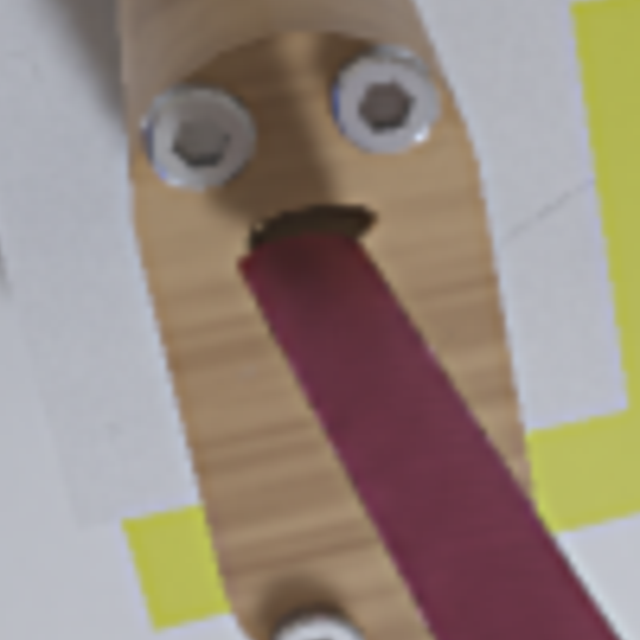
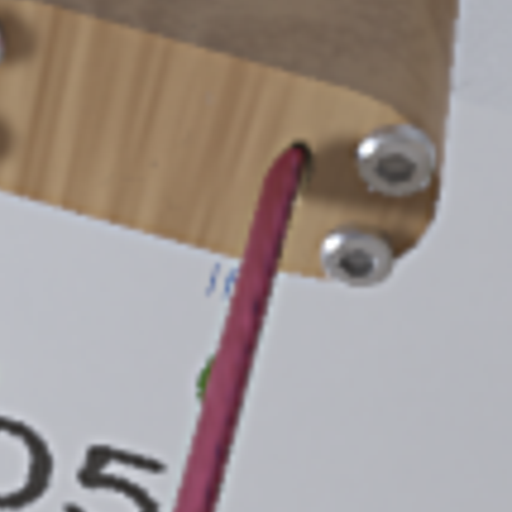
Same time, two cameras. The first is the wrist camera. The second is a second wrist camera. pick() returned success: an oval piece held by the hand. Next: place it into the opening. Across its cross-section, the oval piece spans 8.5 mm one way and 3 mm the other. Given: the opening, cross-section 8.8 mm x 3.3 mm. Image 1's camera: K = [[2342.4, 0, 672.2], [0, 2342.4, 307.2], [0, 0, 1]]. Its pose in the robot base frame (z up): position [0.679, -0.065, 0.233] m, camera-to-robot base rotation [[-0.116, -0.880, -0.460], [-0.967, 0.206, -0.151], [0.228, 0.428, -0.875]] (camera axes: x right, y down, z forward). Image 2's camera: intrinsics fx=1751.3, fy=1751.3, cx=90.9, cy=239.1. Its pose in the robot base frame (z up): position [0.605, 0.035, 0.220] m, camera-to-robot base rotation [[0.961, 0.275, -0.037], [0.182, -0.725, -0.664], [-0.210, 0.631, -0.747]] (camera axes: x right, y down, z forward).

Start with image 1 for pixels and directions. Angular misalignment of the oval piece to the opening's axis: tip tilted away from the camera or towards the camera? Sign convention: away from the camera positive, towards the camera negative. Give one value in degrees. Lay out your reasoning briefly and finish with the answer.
If it were straight, the oval piece would be seen about 25° from end-on
It's seen about 27° from end-on
Its back end leans 27 - 25 = 2° away from the camera, so its tip points towards the camera
=> -2
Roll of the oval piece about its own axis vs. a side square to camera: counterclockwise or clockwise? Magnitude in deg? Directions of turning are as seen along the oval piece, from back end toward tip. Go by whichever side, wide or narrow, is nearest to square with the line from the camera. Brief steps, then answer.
Across its tip, its midline runs from [238, 265] to [361, 247]
Square to the camera, that would run from [245, 288] to [355, 225]
So it's rolled about 24° clockwise
=> 24° clockwise
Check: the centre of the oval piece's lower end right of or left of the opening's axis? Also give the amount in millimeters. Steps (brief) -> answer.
Tip at [300, 256], opening at [312, 230]
Gap along the axis ≈ 1.8 mm
Pushed straight in, it lands at [298, 245]
Its miss has a component of 16.8 px left
Scale that way ≈ 15.24 px/mm
Offset = 16.8 / 15.24 = 1.1 mm
=> 1.1 mm left
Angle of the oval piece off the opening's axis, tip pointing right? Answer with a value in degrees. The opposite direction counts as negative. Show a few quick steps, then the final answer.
Tip at [300, 256]
30 mm back along its center line: [428, 472]
If it were straight, that would be at [349, 481]
The difference has a component of 78.8 px right
At about 18.42 px/mm, that's 78.8 / 18.42 = 4.3 mm
Its back end leans asin(4.3 / 30) = 8° that way, so its tip points left
=> -8
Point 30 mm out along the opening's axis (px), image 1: [362, 447]
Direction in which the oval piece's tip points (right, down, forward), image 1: [-0.37, -0.41, 0.83]
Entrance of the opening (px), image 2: [291, 177]
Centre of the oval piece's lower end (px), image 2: [282, 177]
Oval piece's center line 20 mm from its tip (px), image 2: [239, 341]
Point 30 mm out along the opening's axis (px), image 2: [245, 402]
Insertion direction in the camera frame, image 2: [0.21, -0.63, 0.75]
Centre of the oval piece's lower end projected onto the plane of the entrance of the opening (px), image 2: [285, 165]
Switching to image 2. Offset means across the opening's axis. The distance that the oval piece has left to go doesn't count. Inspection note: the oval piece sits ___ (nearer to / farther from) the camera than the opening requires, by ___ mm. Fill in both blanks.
Nearer to, 1.2 mm
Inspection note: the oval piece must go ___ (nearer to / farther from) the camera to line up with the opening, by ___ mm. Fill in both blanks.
Farther from, 1.2 mm
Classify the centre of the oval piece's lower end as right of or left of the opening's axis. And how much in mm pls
0.8 mm left
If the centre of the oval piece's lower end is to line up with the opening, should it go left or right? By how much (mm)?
0.8 mm right
